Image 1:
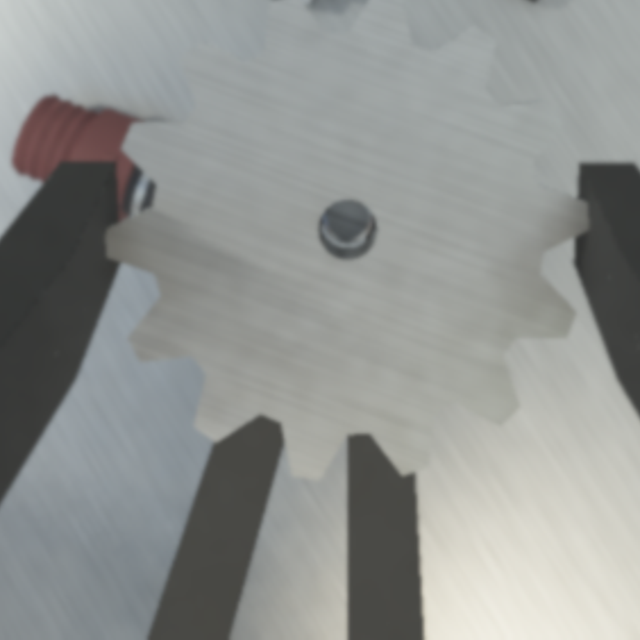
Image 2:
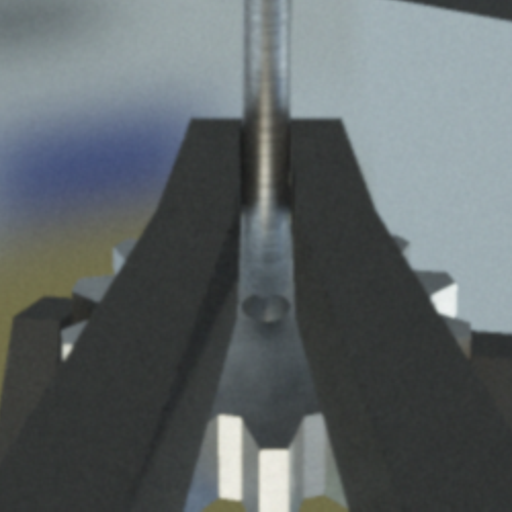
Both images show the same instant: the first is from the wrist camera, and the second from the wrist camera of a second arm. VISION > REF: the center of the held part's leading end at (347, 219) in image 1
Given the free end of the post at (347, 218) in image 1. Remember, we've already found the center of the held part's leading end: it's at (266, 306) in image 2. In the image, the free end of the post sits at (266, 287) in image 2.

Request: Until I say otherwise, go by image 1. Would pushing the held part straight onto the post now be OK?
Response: Yes. It's lined up and straight, so guide it straight on.
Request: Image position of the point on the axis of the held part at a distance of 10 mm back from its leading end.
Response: (347, 228)
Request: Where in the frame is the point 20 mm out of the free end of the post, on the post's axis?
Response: (347, 237)
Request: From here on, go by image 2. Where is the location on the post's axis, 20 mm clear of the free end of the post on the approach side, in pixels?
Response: (265, 420)
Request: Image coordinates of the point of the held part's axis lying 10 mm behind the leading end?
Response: (266, 373)
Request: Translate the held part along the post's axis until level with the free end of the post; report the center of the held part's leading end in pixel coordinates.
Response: (266, 286)
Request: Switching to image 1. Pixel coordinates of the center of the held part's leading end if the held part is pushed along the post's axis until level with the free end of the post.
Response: (347, 217)
